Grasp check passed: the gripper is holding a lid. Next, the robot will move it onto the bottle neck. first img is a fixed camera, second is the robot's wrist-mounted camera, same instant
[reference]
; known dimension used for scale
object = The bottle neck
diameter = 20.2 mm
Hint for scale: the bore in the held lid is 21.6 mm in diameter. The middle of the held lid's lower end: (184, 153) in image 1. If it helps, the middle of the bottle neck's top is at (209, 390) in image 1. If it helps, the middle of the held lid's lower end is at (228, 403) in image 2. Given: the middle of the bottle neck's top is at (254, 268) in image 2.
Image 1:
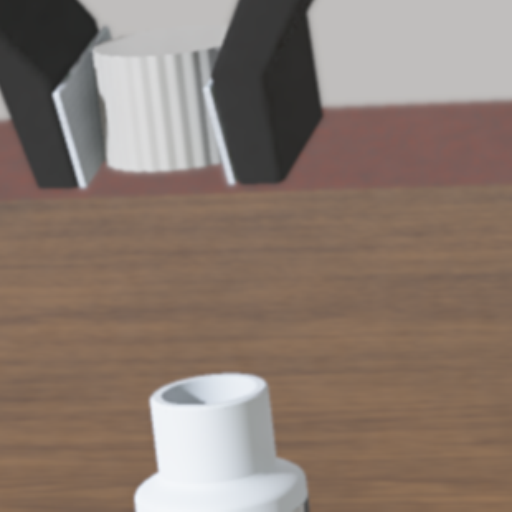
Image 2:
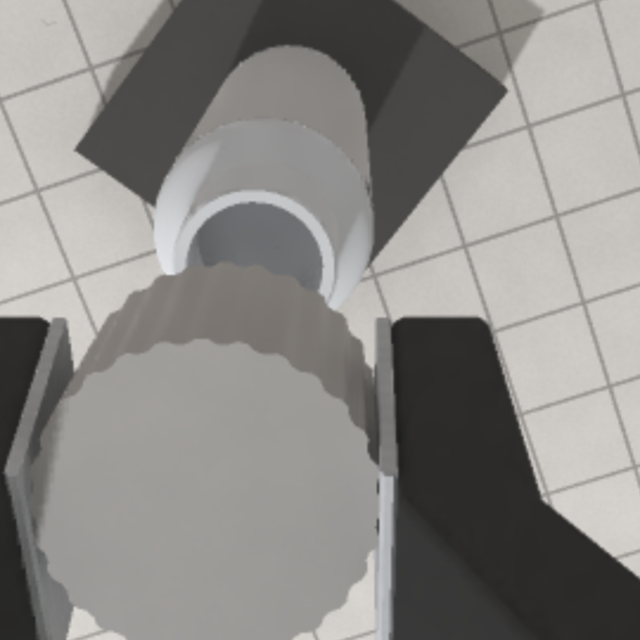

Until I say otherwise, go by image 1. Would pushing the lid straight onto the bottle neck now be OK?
No. Move the lid 0.5 mm to the left. Then slide it straight on.
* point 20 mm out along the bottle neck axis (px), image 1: (195, 278)
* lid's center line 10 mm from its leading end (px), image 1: (177, 95)
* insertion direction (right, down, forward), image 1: [0.09, 0.98, 0.18]
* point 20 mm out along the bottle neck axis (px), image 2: (241, 322)
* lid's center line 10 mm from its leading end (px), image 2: (217, 451)
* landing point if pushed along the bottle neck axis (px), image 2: (259, 268)
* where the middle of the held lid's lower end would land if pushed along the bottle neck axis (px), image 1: (212, 390)
